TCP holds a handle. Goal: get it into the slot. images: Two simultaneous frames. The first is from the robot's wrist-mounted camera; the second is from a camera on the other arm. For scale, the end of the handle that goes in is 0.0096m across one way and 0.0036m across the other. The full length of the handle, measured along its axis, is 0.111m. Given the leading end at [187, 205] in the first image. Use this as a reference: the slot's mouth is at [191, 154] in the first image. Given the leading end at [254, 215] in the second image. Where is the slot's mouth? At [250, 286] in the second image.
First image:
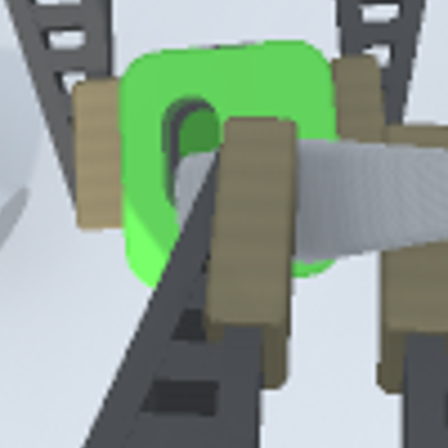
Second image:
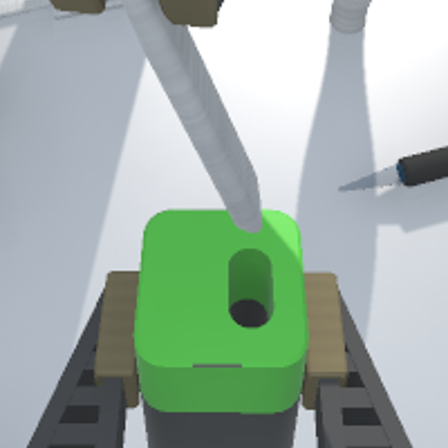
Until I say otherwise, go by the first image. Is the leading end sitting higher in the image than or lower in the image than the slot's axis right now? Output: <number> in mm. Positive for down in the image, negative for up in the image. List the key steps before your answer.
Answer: Leading end at [187, 205], slot at [191, 154]
Gap along the axis ≈ 9.7 mm
Pushed straight in, it lands at [191, 204]
Its miss has a component of 49.8 px down in the image
Scale that way ≈ 9.89 px/mm
Offset = 49.8 / 9.89 = 5.0 mm
Answer: 5.0

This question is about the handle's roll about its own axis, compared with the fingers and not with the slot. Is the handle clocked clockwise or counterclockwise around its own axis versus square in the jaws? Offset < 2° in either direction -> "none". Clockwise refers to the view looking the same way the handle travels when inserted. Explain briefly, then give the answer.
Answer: Across its leading end, its midline runs from [184, 176] to [189, 235]
Square in the fingers, that would run from [189, 175] to [185, 235]
So it's rolled about 10° counterclockwise
Answer: counterclockwise

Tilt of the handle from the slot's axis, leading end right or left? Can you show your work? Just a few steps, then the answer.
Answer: Leading end at [187, 205]
50 mm back along its center line: [364, 196]
If it were straight, that would be at [150, 214]
The difference has a component of 213.5 px right
At about 13.72 px/mm, that's 213.5 / 13.72 = 15.6 mm
Its tail end leans asin(15.6 / 50) = 18° that way, so its leading end points left
Answer: left

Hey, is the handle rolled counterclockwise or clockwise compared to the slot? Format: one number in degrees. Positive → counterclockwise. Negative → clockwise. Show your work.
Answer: Across its leading end, its midline runs from [184, 176] to [189, 235]
Matched to the slot, that would run from [185, 175] to [188, 235]
So it's rolled about 2° counterclockwise
Answer: 2

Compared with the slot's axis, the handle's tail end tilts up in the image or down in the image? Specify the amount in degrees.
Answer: 1° up
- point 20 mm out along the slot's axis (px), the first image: [181, 151]
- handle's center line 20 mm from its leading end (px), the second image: [207, 122]
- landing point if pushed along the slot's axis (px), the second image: [252, 255]
